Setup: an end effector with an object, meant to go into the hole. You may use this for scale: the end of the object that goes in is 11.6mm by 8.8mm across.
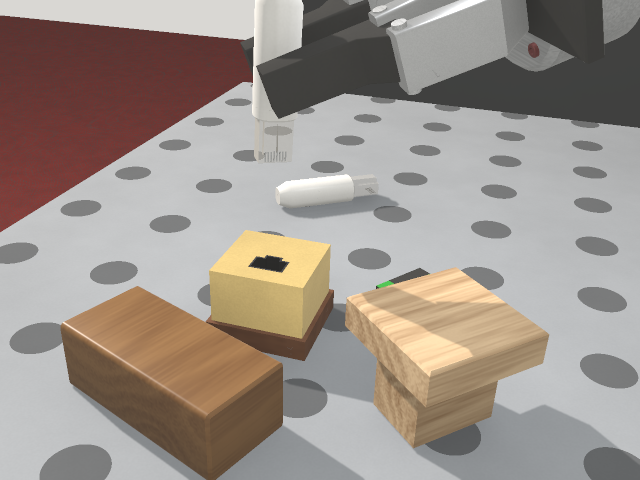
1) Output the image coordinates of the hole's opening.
[268, 264]

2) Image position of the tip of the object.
[272, 159]

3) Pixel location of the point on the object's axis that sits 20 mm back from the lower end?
[275, 101]

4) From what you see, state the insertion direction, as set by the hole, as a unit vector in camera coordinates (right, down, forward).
[-0.03, 0.89, 0.46]

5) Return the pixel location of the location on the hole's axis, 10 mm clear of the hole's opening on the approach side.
[268, 240]

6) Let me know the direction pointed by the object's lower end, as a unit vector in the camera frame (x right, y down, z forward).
[-0.07, 0.90, 0.44]

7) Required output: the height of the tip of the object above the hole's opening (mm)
44

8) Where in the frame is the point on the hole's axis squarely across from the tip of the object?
[268, 154]

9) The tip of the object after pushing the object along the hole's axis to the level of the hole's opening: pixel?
[273, 271]

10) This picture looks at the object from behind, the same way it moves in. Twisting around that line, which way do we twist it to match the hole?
Clockwise.

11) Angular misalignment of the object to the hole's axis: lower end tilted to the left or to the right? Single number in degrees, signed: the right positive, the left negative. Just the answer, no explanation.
-2

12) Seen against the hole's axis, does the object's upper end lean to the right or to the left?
Right

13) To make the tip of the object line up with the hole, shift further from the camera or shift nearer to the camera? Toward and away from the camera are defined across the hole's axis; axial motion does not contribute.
Further

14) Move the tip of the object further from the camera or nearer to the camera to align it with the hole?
Further
